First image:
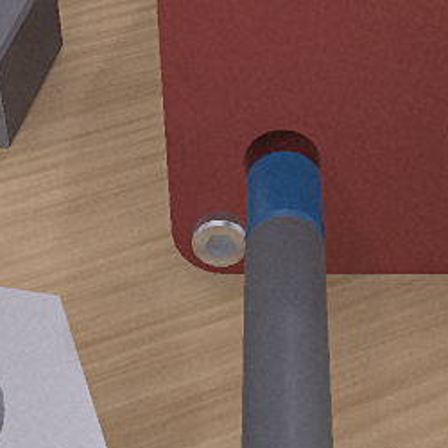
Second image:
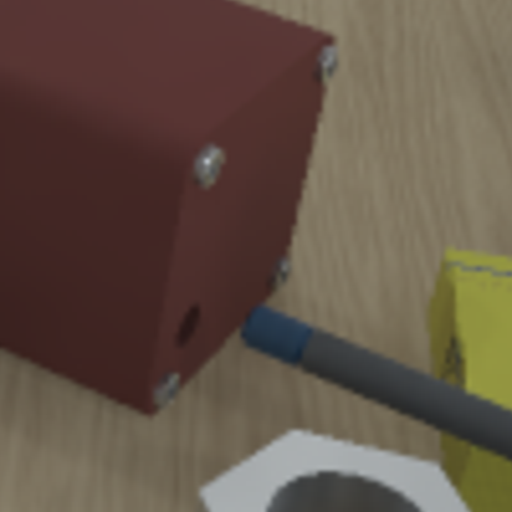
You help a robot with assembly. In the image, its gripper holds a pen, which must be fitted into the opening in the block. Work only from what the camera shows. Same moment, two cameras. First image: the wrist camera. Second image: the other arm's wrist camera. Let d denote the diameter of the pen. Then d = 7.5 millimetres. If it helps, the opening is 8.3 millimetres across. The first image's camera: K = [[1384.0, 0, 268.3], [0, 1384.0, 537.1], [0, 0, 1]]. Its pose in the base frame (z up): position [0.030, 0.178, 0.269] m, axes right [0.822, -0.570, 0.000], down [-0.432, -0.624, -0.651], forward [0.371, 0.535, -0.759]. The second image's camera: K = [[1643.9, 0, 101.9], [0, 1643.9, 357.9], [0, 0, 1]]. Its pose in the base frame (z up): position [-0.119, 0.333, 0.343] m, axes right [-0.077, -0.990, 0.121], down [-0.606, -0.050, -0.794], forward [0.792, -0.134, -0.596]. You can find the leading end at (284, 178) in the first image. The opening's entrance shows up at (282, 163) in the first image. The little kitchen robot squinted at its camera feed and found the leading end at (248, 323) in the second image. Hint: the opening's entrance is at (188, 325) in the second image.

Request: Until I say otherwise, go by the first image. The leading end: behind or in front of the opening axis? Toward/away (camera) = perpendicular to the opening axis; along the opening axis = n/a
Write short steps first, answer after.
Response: The first image: leading end at (284, 178), opening at (282, 163)
The second image: leading end at (248, 323), opening at (188, 325)
Let g be the gap along the axis, d the offset away from the first image's camera, and s the offset to the right in the first image
s ≈ 0.2 mm
In the first image it looks 1.4 mm out along the axis: 0.56 g + 0.83 d = 1.4
In the second image it looks 8.9 mm out along the axis: 0.95 g + 0.19 d + 0.24 s = 8.9
Solving: g = 10.4 mm, d = -5.3 mm
Answer: in front
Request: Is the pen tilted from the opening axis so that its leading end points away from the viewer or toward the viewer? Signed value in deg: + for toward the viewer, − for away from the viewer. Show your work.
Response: If it were straight, the pen would be seen about 35° from end-on
It's seen about 35° from end-on
Its tail end leans 35 - 35 = 0°
Answer: 0
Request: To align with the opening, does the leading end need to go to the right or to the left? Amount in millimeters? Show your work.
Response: Leading end at (284, 178), opening at (282, 163)
Gap along the axis ≈ 10.4 mm
Pushed straight in, it lands at (283, 119)
Its miss has a component of 1.8 px to the right
Scale that way ≈ 9.53 px/mm
Offset = 1.8 / 9.53 = 0.2 mm
Answer: left, 0.2 mm
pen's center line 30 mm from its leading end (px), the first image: (286, 387)
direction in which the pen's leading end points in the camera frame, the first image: [0.00, -0.76, 0.65]
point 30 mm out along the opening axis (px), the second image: (349, 395)
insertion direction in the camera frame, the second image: [-0.86, -0.39, 0.34]
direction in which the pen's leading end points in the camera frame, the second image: [-0.86, -0.39, 0.34]
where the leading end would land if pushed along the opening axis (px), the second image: (193, 299)
